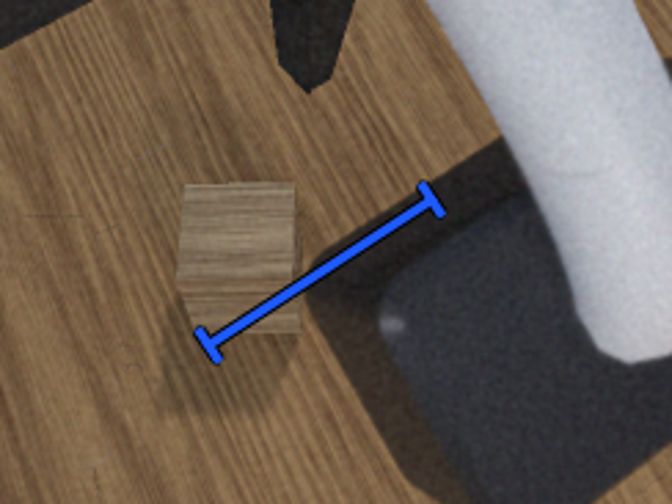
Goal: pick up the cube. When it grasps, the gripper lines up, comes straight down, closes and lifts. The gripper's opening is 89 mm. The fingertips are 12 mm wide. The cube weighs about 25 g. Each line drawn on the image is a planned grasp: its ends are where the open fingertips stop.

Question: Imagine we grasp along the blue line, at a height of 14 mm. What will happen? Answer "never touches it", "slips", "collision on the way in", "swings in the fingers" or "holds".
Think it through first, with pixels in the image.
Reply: Open fingertips: (208, 345) and (431, 199)
Way in: clear.
The fingers overlap it by 20 mm from their tips.
They meet a corner or a slope.
That's too steep for friction to hold.
Answer: slips
